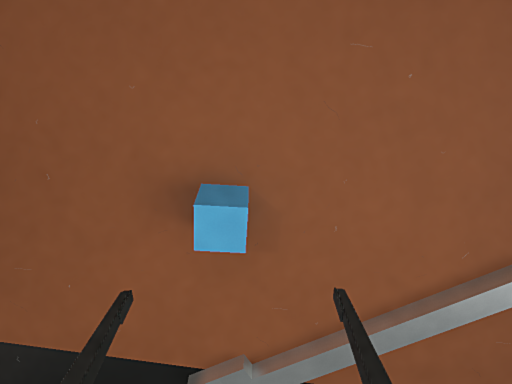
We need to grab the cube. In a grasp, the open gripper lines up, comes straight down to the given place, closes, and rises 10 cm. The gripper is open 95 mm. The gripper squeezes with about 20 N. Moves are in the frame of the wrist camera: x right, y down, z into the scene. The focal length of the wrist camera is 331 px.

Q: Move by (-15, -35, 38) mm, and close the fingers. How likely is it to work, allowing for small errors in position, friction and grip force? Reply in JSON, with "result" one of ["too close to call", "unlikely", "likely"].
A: {"result": "too close to call"}
